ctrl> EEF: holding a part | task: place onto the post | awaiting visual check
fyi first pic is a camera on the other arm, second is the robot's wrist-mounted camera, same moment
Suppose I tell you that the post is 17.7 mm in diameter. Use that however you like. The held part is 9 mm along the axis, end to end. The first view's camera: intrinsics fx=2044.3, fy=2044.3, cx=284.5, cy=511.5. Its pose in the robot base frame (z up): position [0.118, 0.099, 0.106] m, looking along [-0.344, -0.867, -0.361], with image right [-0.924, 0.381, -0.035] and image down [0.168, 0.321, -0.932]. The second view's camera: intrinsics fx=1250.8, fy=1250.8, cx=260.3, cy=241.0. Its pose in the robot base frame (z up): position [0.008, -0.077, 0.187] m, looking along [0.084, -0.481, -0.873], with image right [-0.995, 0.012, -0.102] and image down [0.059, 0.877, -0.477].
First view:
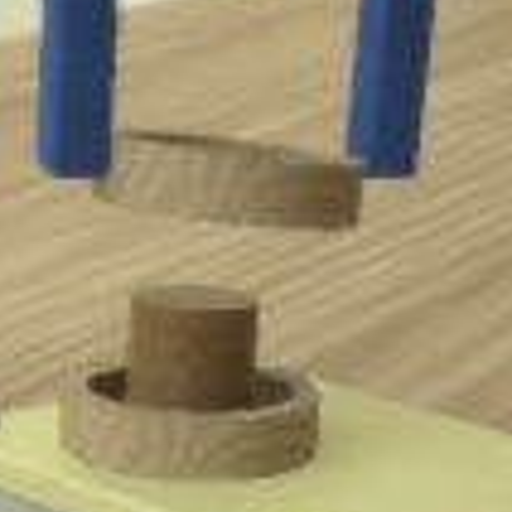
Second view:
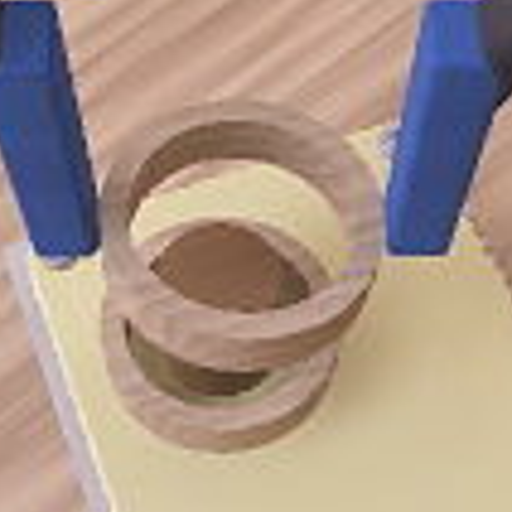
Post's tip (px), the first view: (194, 296)
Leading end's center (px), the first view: (225, 210)
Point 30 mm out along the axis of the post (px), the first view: (204, 73)
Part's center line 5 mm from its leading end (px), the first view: (229, 173)
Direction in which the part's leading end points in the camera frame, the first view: [-0.12, 0.97, 0.23]
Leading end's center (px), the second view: (238, 248)
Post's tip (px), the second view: (219, 276)
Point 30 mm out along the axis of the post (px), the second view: (214, 151)
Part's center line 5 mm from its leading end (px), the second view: (241, 227)
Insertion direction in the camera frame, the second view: [-0.01, 0.52, 0.85]
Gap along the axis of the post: 12.2 mm
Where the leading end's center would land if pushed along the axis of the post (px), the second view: (239, 293)
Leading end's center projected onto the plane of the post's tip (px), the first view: (221, 300)
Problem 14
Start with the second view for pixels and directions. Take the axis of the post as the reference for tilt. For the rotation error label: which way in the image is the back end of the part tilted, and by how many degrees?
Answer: Right, 5°
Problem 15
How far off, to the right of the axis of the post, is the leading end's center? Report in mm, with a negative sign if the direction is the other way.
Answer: 2.7
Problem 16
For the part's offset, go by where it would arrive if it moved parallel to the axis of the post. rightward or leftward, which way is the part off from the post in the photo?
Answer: rightward
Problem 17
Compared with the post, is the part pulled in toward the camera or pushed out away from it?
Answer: Pulled in
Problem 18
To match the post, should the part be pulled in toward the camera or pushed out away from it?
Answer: Pushed out
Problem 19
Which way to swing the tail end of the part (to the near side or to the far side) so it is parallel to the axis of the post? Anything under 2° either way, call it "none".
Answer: none
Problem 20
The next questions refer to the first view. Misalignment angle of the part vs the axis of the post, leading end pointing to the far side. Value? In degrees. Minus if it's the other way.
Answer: -3
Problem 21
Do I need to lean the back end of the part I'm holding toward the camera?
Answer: Yes.
